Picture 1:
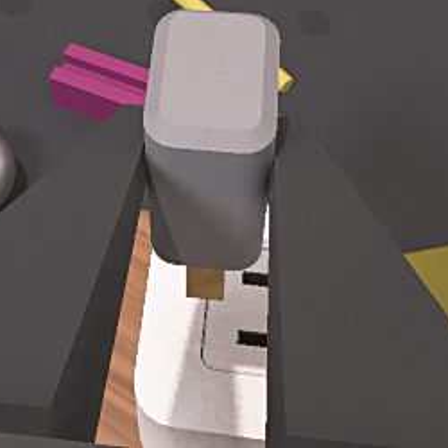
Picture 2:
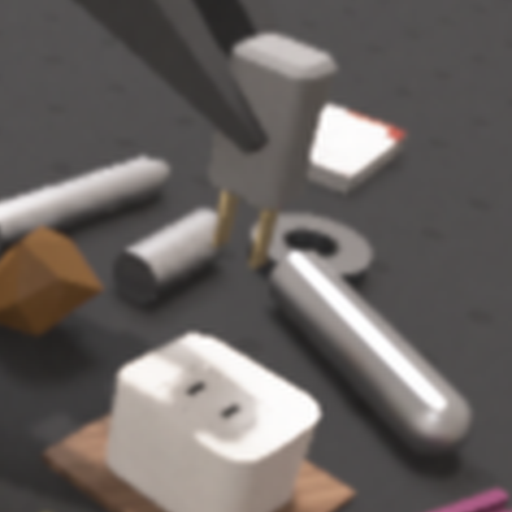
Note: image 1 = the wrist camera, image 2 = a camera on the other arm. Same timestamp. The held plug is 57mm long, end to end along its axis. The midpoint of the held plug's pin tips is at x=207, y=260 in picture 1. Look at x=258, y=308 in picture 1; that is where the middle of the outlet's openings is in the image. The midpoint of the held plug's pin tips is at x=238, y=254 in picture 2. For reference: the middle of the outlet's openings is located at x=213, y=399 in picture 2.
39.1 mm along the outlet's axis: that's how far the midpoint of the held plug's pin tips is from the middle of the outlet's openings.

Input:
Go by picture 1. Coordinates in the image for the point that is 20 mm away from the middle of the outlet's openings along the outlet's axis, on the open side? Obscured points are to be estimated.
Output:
x=264, y=266

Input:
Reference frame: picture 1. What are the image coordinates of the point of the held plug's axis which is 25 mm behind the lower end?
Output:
x=210, y=188

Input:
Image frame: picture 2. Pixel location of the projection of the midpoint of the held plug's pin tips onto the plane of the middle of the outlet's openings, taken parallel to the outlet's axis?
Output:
x=210, y=371

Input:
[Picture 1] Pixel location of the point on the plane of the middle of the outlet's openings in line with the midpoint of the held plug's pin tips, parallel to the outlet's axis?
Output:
x=205, y=346

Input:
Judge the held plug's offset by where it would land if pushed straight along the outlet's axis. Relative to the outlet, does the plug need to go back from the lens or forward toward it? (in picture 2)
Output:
Forward toward the lens, 13.4 mm.

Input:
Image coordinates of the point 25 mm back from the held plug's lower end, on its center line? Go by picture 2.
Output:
x=258, y=170

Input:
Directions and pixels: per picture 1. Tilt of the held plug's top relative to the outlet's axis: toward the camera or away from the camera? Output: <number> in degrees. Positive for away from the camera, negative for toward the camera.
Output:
0
